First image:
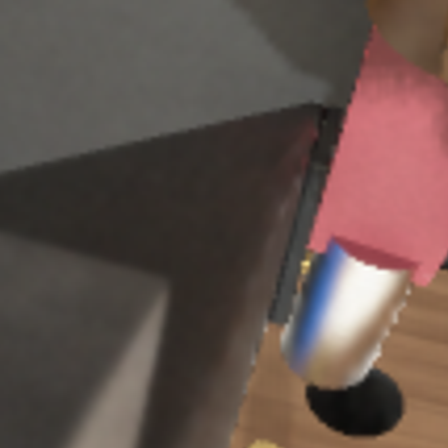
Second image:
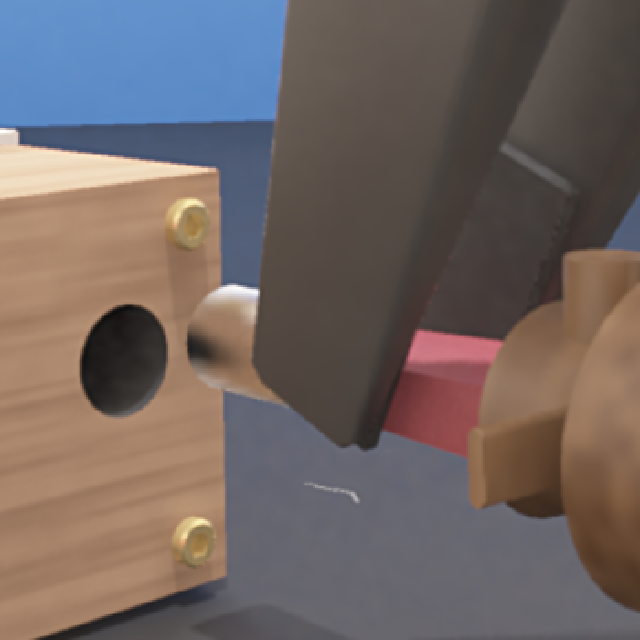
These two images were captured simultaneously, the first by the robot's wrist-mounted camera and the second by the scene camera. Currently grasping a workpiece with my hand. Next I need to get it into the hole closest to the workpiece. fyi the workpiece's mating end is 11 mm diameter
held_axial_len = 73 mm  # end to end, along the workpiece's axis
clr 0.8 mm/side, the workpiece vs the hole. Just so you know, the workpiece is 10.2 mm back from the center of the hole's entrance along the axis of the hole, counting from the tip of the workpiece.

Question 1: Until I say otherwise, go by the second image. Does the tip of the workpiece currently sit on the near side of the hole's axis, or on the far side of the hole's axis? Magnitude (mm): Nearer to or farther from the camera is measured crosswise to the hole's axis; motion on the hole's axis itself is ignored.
4.1 mm to the far side
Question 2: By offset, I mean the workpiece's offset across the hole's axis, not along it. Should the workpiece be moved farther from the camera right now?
No
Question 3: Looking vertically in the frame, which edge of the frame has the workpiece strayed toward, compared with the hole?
The top edge
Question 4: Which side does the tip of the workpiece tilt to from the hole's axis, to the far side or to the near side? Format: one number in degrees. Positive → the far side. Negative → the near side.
+5
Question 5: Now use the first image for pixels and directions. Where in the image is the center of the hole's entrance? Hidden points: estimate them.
(355, 398)
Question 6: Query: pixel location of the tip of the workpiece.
(324, 352)
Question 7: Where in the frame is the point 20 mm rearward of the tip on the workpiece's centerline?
(378, 235)
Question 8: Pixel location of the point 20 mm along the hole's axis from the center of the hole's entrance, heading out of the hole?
(394, 287)
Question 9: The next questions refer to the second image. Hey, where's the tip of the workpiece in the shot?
(225, 337)
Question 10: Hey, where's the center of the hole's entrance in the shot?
(124, 360)
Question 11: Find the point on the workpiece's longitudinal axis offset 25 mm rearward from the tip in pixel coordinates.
(386, 372)
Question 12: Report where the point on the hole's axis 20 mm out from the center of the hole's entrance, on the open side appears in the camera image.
(252, 391)
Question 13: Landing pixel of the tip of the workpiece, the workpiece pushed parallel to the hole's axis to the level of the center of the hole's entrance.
(162, 323)
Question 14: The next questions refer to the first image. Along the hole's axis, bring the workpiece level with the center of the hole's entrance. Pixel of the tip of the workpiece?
(308, 406)
